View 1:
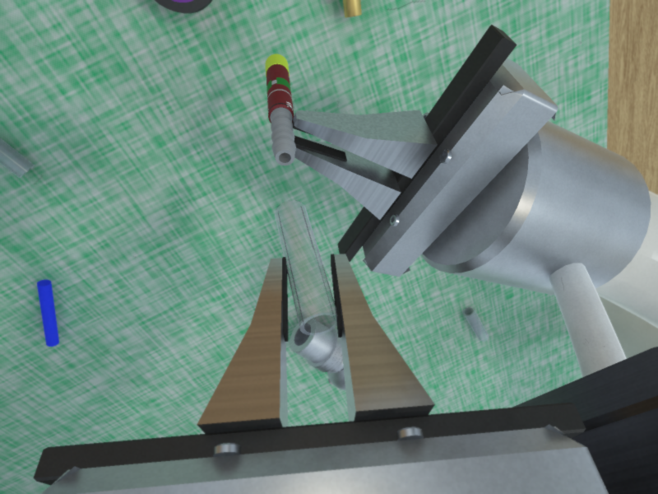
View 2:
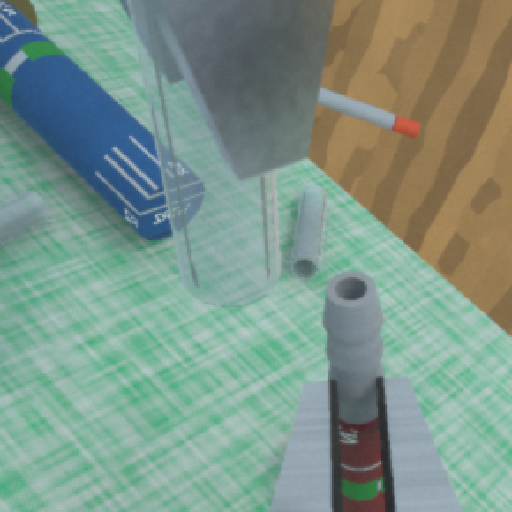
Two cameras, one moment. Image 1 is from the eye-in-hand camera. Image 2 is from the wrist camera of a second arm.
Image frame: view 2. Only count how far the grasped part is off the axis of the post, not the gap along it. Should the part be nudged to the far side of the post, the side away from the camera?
Yes

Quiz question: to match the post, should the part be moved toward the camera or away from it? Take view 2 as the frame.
Away from it

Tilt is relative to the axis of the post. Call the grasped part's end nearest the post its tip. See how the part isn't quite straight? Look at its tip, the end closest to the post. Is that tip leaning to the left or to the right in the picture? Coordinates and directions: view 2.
Left

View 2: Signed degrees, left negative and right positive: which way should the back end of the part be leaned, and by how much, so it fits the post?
-4.0°

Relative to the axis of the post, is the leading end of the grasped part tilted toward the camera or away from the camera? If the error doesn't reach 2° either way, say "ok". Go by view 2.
away

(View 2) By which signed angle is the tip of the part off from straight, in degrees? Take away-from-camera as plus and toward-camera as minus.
+5.5°
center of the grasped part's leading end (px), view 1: [290, 212]
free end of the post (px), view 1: [284, 157]
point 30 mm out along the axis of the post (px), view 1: [290, 225]
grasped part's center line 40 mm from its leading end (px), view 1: [316, 311]
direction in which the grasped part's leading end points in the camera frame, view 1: [-0.24, -0.72, 0.65]
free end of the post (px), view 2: [351, 288]
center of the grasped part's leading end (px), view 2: [231, 270]
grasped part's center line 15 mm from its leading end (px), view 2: [218, 167]
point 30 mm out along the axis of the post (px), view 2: [338, 71]
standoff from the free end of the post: 10 mm
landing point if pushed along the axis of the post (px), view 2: [244, 332]
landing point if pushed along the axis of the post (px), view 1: [288, 191]

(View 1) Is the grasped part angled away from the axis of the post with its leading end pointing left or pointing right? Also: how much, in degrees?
left, 6.5°

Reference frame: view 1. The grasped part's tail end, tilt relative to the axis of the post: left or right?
right
